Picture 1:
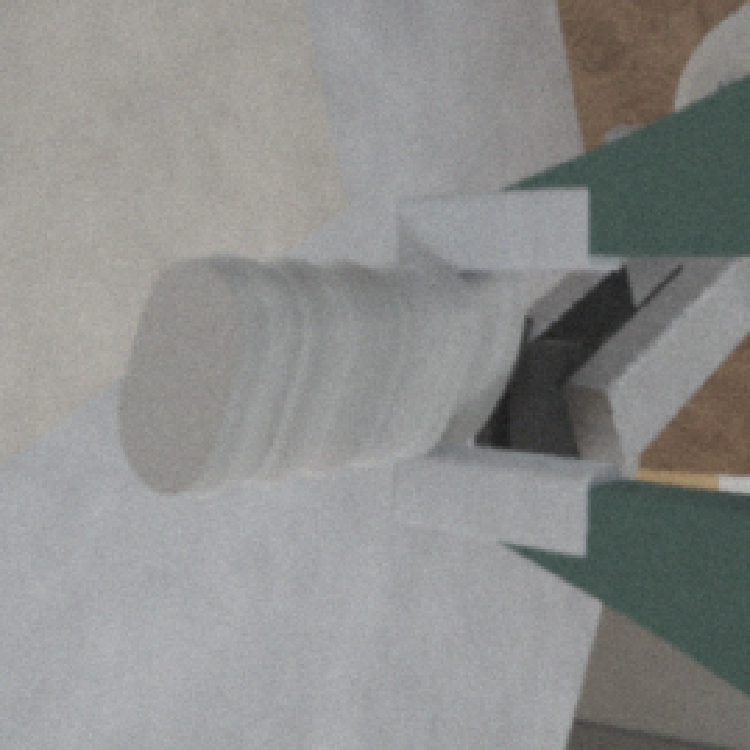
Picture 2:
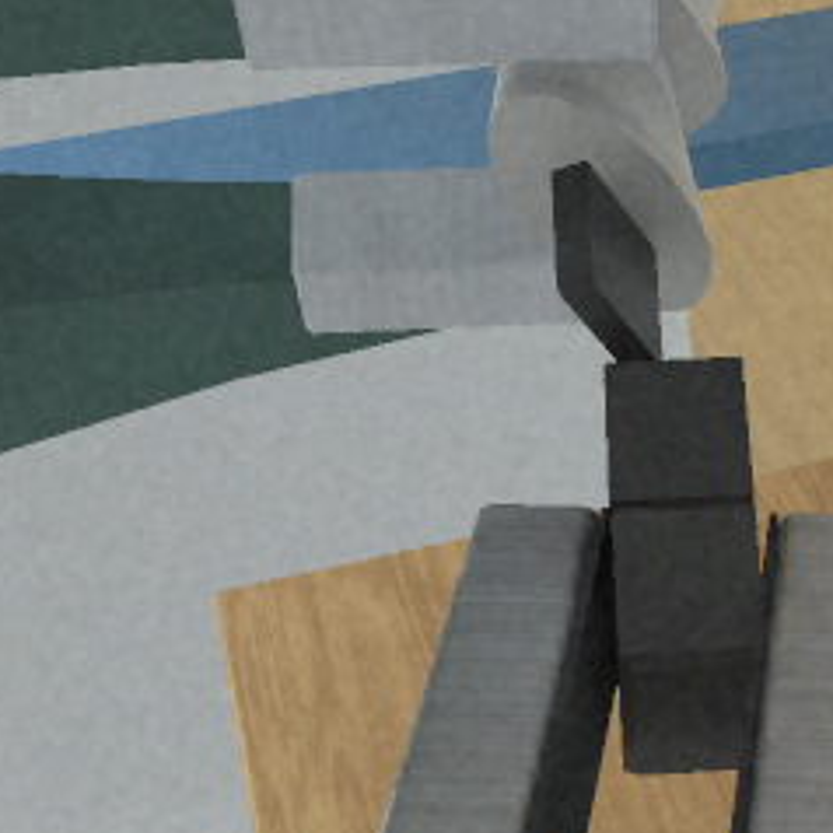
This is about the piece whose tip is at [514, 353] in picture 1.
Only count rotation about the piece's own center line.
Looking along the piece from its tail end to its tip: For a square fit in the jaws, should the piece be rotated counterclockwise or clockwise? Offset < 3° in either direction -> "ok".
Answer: Counterclockwise
